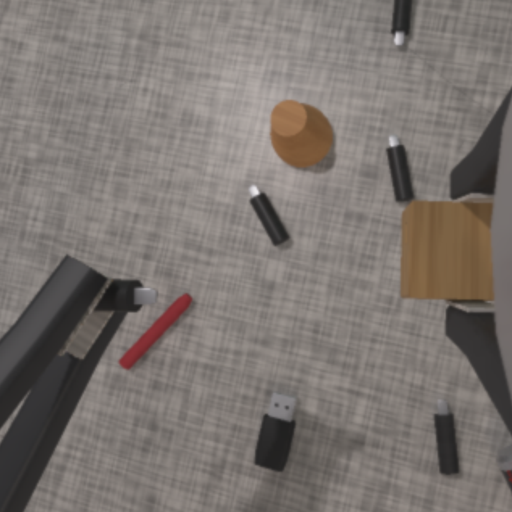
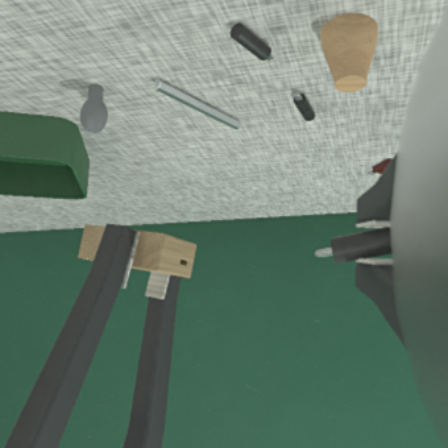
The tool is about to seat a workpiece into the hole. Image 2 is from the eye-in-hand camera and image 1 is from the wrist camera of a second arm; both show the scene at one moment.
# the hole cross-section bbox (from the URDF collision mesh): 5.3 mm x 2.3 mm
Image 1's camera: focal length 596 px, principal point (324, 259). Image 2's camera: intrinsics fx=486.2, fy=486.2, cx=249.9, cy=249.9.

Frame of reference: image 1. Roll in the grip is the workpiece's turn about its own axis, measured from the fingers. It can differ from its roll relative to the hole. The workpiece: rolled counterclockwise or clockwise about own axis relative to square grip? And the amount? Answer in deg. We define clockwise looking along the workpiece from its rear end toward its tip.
Can't tell exactly from this view: probably between 18.0° clockwise and 12.0° counterclockwise. I'd look again from closer, or from another side.
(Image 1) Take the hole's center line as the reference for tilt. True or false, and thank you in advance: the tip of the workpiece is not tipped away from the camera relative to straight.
True
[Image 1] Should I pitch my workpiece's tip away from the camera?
Yes.
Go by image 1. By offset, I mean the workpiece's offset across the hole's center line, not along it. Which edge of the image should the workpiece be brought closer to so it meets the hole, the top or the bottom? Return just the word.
top
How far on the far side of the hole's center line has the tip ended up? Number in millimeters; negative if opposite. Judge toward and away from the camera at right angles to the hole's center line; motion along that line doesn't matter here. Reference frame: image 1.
7.2
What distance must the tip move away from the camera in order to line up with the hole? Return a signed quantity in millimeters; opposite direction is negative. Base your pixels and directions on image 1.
-7.2
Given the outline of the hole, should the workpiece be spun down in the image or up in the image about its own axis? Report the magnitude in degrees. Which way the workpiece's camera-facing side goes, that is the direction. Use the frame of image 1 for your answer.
Can't tell exactly from this view: probably between 17.0° up and 12.0° down. I'd look again from closer, or from another side.
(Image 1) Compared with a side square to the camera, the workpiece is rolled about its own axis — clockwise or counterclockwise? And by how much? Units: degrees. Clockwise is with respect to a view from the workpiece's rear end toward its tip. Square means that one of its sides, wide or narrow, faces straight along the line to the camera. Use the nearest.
Can't tell exactly from this view: somewhere between 10.0° clockwise and 35.0° counterclockwise. I'd look again from closer, or from another side.
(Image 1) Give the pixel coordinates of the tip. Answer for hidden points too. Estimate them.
(156, 296)
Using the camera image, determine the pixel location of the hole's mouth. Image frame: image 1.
(406, 233)
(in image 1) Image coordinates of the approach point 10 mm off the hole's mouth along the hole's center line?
(368, 232)
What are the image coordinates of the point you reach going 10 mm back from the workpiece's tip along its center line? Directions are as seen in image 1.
(125, 295)
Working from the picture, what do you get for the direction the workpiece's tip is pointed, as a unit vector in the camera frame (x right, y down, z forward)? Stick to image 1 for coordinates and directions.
[0.96, 0.00, -0.28]
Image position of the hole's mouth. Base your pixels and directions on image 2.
(183, 262)
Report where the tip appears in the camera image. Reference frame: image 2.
(316, 254)
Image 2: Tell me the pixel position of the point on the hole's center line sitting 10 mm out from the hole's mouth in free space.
(202, 265)
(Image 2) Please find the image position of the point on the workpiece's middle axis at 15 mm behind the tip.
(359, 246)
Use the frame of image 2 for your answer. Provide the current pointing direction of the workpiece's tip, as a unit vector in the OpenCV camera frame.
[-0.89, 0.18, 0.42]
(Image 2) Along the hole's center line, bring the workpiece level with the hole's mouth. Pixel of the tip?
(162, 235)
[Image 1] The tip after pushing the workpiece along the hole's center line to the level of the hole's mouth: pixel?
(400, 303)
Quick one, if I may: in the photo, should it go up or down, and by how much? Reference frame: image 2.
Down, 10.1 mm
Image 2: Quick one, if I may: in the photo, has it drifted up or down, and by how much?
Up, 10.1 mm
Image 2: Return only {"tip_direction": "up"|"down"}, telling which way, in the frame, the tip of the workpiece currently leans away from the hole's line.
{"tip_direction": "down"}
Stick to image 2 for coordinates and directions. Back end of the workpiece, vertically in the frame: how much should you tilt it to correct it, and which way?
17.3°, down
